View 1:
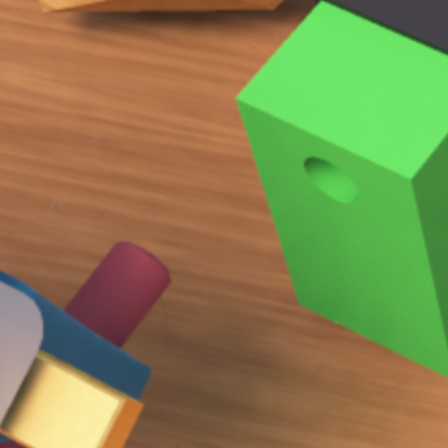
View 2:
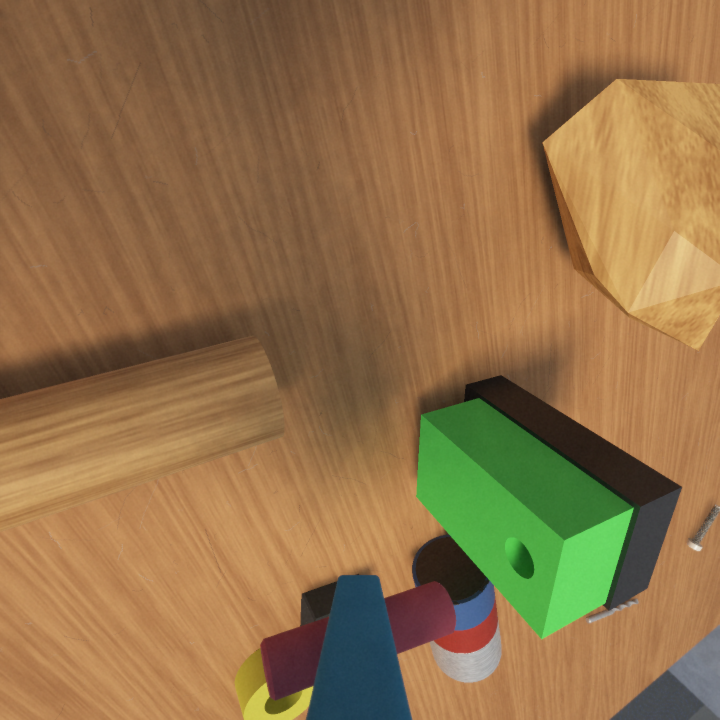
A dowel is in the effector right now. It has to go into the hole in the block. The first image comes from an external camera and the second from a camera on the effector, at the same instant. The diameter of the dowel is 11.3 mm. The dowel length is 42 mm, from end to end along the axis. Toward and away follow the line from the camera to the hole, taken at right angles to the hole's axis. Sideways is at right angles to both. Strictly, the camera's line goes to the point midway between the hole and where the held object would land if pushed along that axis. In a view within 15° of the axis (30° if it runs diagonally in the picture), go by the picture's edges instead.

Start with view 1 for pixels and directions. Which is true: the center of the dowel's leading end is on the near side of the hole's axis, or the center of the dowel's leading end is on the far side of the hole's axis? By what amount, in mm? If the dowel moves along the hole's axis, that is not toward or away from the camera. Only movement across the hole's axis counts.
Near side, 3 mm

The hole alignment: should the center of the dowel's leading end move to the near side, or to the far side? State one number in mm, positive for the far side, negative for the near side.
3

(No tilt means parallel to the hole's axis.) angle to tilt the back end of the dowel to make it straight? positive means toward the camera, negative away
+5°

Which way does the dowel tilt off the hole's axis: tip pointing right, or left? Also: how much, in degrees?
Left, 3°

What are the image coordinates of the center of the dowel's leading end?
[146, 259]

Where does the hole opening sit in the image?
[331, 180]

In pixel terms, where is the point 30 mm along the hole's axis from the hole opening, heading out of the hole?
[228, 304]

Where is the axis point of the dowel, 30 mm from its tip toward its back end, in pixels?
[34, 403]

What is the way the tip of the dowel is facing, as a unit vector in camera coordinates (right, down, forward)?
[0.49, -0.75, 0.44]

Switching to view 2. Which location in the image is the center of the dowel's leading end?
[445, 605]

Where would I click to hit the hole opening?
[519, 557]

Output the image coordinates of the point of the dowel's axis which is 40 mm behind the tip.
[274, 666]

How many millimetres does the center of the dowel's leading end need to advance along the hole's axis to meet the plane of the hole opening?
34 mm

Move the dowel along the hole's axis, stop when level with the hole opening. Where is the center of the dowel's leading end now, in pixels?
[553, 553]

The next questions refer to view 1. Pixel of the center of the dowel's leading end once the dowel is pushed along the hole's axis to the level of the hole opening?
[267, 119]
